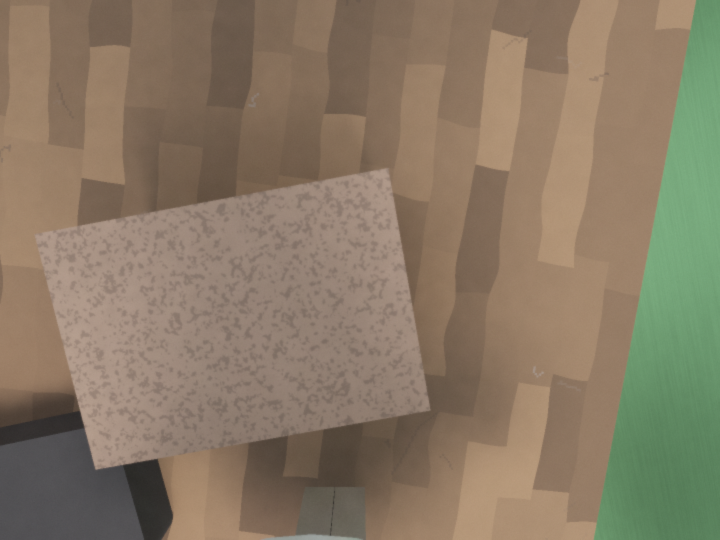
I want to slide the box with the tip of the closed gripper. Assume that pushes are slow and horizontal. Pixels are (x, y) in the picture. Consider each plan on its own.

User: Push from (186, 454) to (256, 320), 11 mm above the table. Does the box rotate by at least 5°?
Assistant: Yes.

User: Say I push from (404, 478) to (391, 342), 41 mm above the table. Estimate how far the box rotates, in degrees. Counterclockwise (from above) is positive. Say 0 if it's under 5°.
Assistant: 24

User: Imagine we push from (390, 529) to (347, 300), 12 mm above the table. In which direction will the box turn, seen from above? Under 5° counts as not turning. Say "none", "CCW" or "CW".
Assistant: CCW
